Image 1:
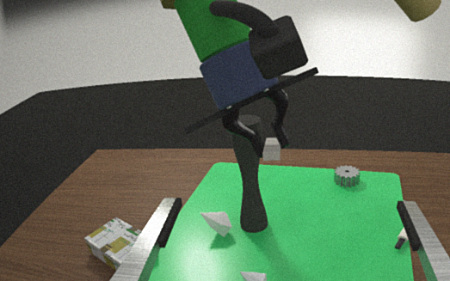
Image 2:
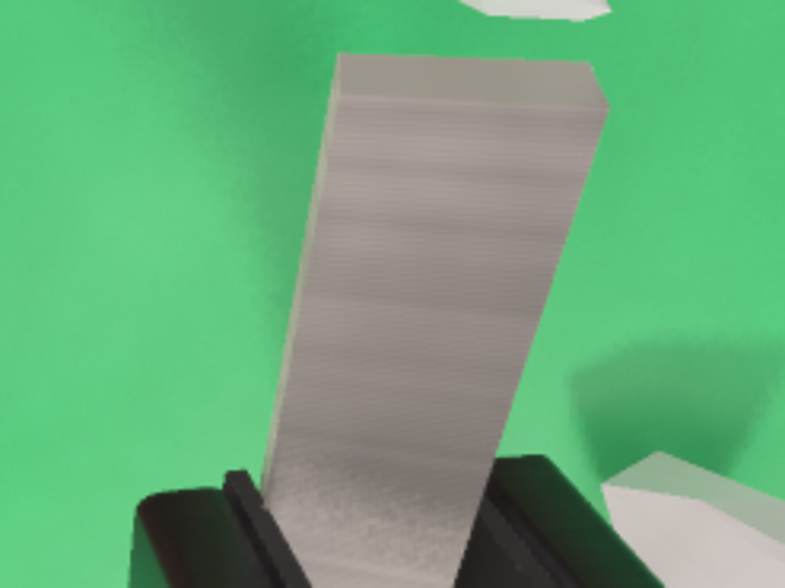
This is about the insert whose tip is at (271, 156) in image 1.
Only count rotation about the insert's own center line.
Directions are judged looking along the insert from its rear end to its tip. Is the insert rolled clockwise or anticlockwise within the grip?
Anticlockwise

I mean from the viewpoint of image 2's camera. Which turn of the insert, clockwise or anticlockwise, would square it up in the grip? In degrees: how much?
22° anticlockwise

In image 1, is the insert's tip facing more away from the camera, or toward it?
Toward
